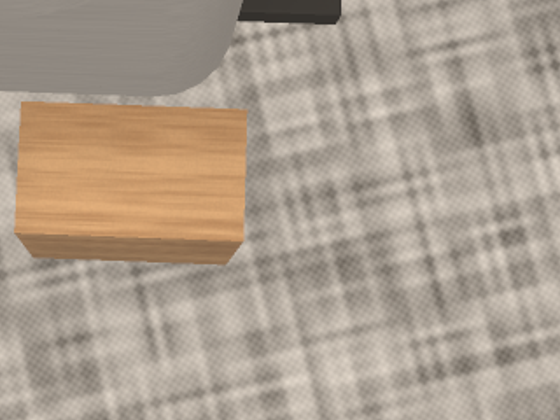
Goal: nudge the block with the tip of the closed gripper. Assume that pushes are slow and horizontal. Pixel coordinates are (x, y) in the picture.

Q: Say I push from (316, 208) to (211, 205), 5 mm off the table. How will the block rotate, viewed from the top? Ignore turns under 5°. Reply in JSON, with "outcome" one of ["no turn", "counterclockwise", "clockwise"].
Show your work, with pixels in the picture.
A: In the picture, it goes mostly left.
The center of mass is at (131, 189). Projected to the push's height, it's at (131, 202).
The push's line passes through the center of mass.
Pushing left, through the center of mass, slides it with almost no turn.
Answer: {"outcome": "no turn"}
